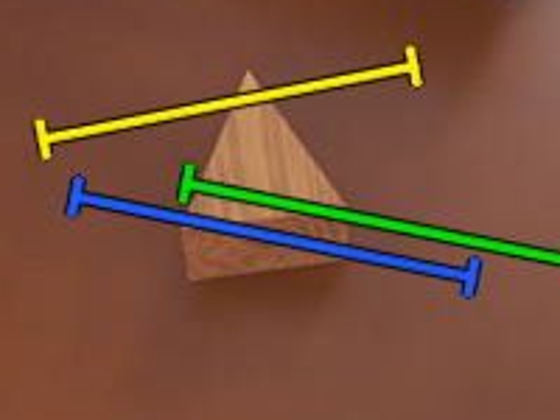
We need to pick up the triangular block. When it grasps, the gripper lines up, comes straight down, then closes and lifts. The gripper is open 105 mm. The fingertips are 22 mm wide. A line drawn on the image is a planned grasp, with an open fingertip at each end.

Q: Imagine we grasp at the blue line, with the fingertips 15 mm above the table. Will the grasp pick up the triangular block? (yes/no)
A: yes
